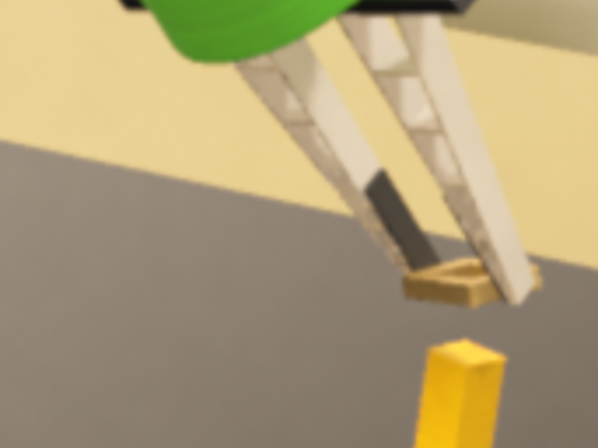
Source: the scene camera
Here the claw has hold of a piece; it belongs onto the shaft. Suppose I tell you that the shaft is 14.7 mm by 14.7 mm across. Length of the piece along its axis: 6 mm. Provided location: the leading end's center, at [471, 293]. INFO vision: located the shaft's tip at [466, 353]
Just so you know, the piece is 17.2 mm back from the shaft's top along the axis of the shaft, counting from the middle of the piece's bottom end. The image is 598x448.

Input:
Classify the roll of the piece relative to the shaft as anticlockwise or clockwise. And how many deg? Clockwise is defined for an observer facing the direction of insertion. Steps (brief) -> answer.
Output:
Across its leading end, its midline runs from [435, 288] to [508, 298]
Matched to the shaft, that would run from [436, 288] to [507, 298]
So it's rolled about 1° anticlockwise
So: anticlockwise, 1 deg

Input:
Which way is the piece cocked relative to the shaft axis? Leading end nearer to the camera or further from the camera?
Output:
nearer

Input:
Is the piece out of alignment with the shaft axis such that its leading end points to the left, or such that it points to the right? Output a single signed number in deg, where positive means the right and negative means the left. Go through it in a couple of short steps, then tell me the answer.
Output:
Leading end at [471, 293]
10 mm back along its center line: [469, 256]
If it were straight, that would be at [476, 257]
The difference has a component of 7.4 px to the left
At about 3.76 px/mm, that's 7.4 / 3.76 = 2.0 mm
Its top leans asin(2.0 / 10) = 12° that way, so its leading end points to the right
So: 12

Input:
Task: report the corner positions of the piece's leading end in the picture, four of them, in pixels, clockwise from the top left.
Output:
[401, 298], [469, 279], [542, 288], [473, 307]

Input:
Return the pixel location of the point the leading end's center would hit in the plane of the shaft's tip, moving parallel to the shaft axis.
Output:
[462, 354]
